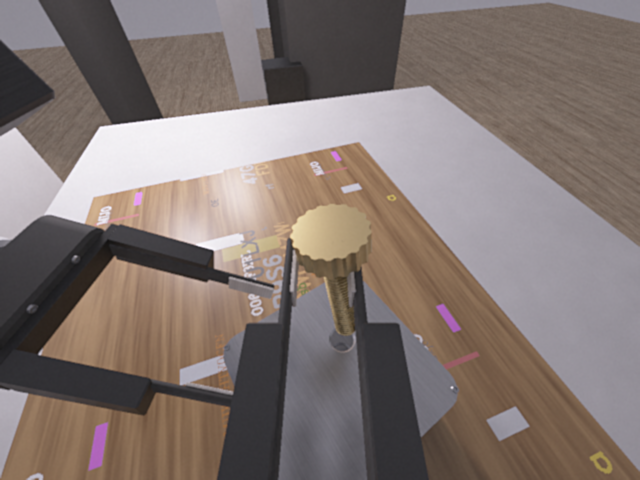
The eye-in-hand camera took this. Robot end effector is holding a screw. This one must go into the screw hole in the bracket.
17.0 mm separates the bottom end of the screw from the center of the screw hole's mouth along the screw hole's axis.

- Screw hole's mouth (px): [342, 339]
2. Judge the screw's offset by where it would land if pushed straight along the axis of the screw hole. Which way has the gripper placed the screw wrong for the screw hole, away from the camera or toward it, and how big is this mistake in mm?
Away from the camera, 2.7 mm.
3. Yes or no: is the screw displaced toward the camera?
No
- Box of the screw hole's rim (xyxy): [330, 327, 353, 350]
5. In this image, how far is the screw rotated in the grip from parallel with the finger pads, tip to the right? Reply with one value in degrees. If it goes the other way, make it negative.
+8
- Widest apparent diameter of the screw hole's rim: 24 px
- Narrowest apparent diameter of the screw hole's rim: 23 px
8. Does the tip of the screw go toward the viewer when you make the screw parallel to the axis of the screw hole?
No
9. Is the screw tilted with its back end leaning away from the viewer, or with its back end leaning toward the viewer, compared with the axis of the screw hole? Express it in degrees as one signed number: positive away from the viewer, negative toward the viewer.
+2
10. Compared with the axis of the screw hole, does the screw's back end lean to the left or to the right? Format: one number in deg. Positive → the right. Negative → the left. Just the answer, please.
-6
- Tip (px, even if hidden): [346, 325]
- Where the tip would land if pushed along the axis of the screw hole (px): [345, 335]
